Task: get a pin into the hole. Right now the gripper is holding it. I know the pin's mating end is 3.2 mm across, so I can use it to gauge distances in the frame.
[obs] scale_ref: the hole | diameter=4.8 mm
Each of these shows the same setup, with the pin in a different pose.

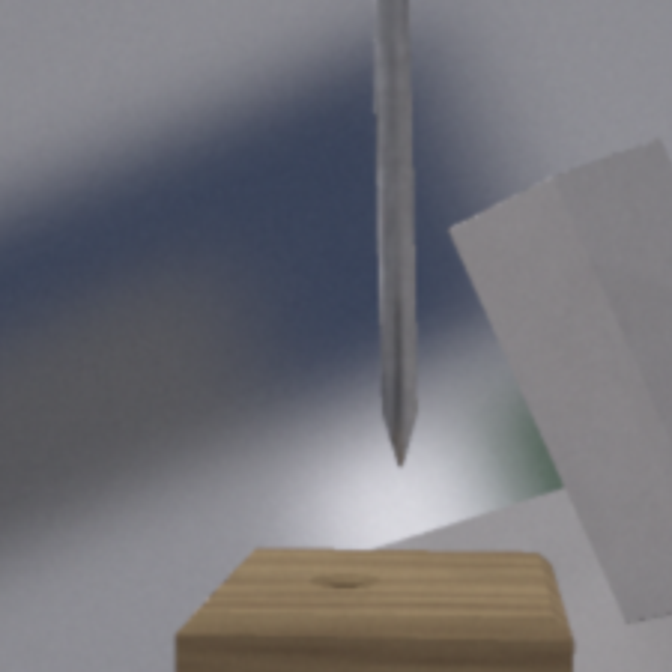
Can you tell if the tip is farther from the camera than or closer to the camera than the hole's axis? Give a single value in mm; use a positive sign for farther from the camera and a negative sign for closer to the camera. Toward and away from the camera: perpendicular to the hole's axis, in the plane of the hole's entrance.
3.8

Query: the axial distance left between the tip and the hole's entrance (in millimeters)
9.6

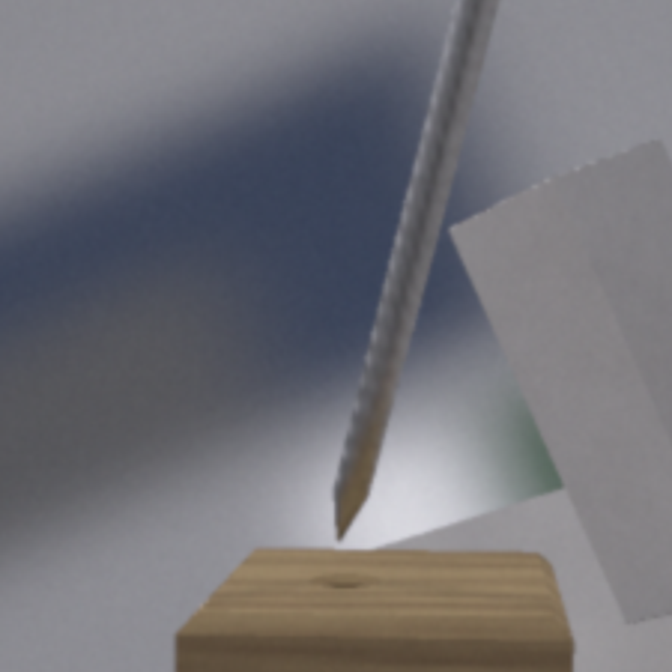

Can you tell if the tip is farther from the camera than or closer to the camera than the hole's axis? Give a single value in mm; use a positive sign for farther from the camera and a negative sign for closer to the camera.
0.4

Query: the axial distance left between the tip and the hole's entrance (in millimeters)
3.5

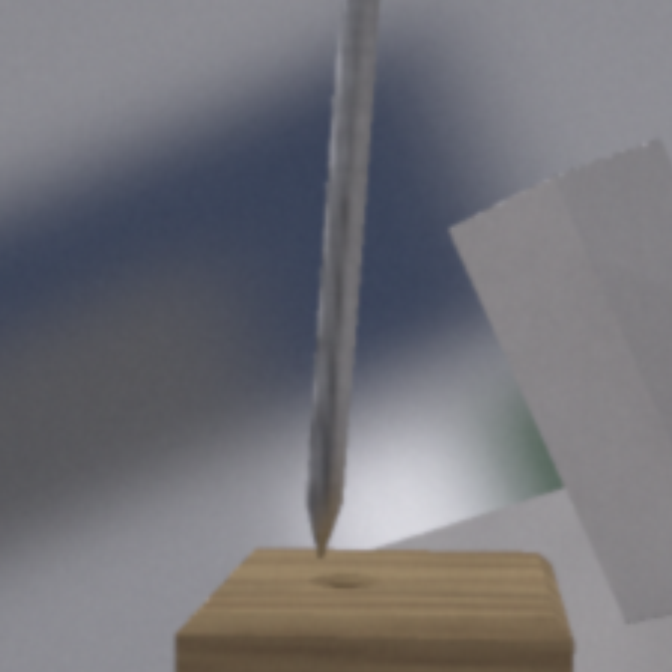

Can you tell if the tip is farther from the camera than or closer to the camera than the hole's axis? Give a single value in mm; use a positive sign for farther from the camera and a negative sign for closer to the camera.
-2.1

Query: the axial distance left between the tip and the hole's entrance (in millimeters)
2.4

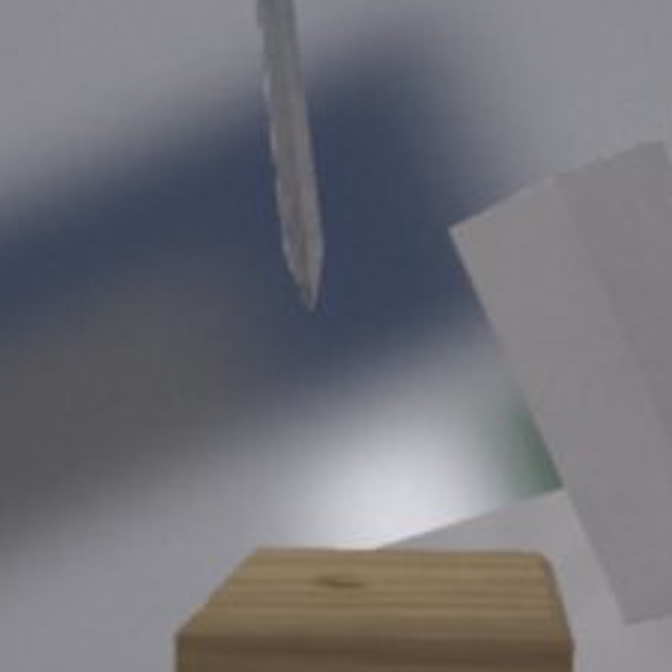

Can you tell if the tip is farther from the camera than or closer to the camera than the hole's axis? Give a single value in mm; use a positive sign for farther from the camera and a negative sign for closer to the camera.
-2.4

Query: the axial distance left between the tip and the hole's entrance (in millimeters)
23.5

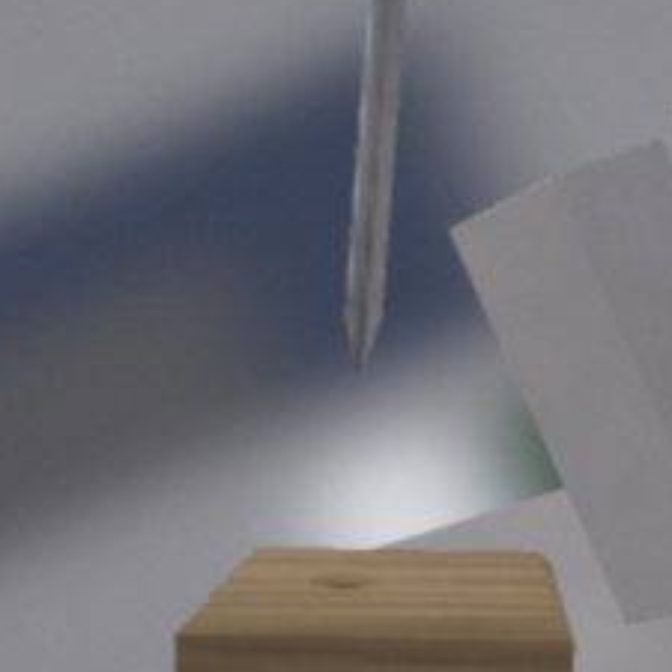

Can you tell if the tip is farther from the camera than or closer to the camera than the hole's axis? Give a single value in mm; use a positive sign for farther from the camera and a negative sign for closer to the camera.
1.5

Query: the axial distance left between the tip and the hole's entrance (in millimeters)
18.1

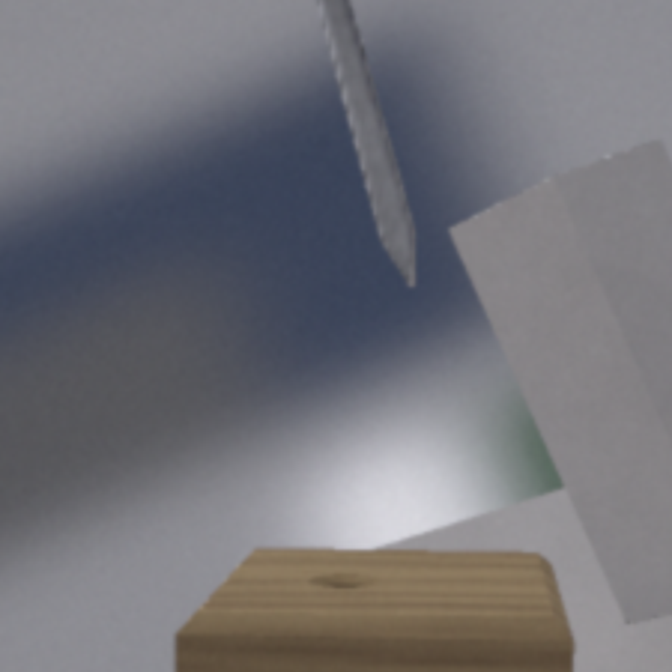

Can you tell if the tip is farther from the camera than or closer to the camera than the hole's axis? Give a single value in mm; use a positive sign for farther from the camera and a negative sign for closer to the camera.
4.6

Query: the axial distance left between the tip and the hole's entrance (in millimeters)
25.9

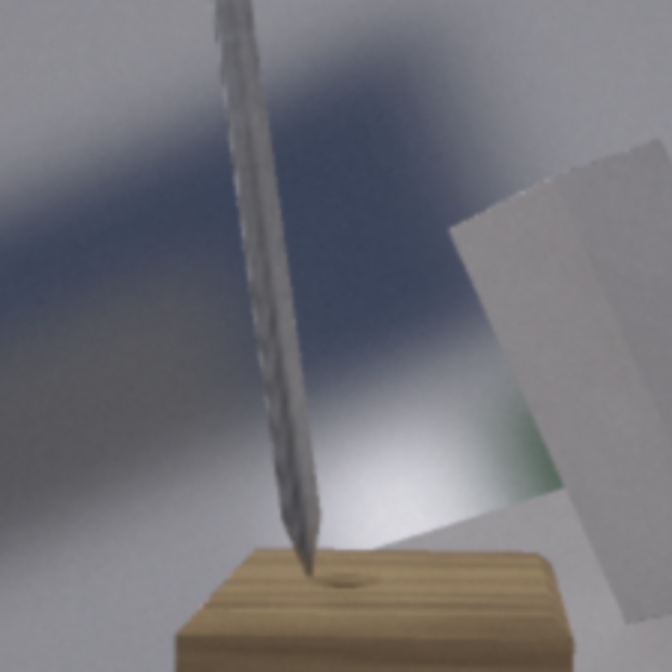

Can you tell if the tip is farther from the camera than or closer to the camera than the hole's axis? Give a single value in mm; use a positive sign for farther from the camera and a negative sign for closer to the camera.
-8.5

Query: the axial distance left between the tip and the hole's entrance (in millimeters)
2.0

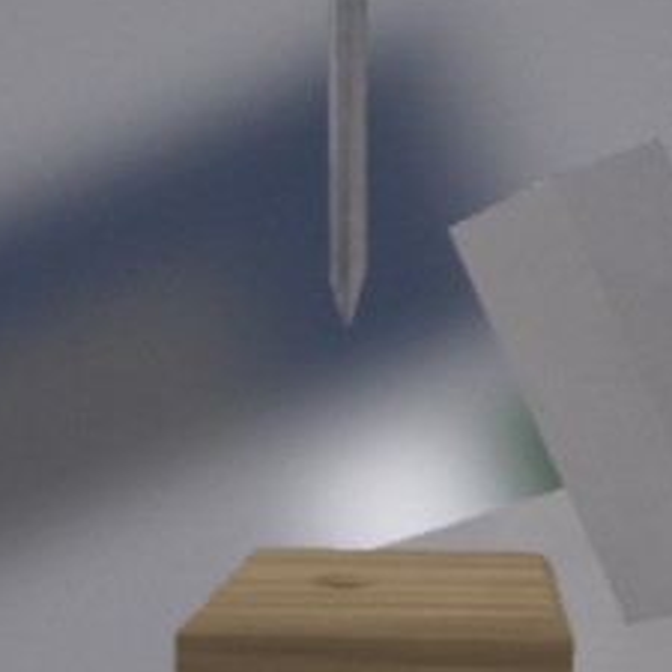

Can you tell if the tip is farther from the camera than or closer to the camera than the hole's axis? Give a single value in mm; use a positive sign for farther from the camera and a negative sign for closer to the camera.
0.0

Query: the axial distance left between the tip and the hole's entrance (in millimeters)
22.1
